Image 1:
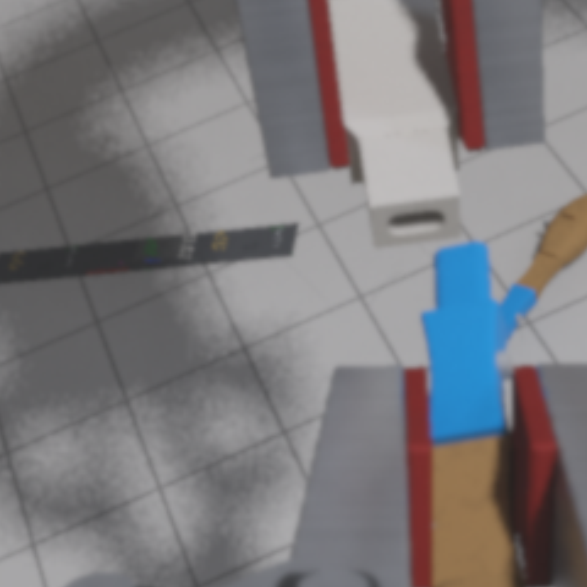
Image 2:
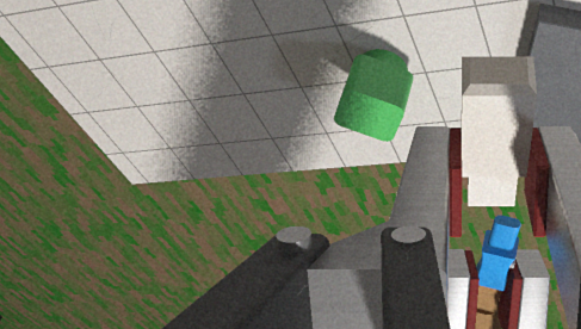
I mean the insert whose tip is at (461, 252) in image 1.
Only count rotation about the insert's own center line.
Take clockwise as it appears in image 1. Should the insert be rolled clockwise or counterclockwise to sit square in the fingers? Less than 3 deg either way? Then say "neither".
Clockwise

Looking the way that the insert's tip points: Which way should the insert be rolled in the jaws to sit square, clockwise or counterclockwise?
Clockwise

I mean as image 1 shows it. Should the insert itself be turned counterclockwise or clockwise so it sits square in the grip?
Clockwise
